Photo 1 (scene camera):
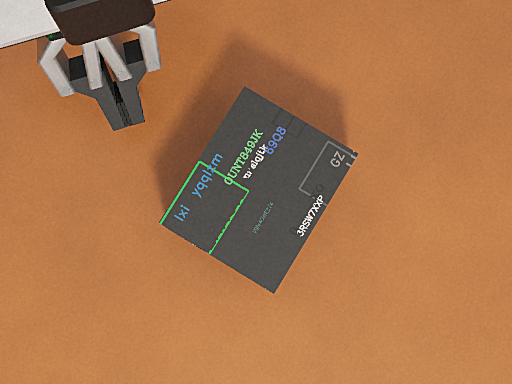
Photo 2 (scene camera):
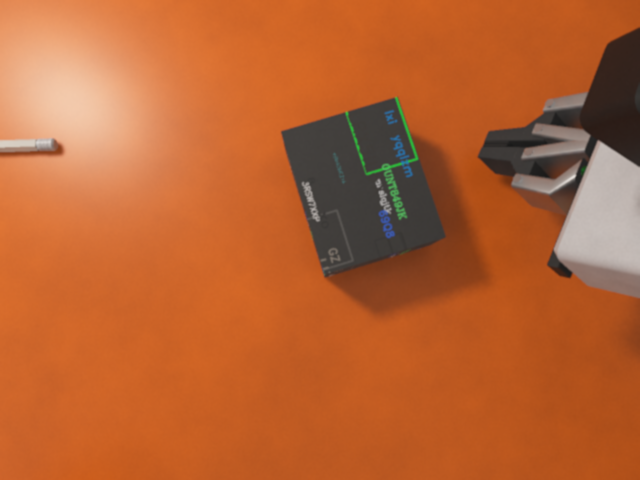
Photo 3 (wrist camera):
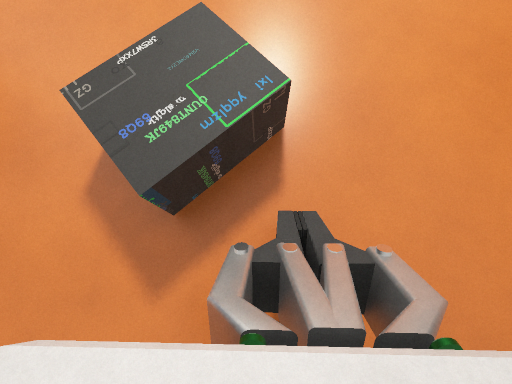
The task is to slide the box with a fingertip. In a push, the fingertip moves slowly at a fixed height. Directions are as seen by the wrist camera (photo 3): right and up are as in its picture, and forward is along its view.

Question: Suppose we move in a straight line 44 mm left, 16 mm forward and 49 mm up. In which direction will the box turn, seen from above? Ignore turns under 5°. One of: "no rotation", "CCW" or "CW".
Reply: no rotation

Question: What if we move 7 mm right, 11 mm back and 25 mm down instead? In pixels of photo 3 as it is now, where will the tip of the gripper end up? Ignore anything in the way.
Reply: [316, 295]

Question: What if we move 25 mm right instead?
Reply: [351, 230]

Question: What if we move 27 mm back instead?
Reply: [308, 243]
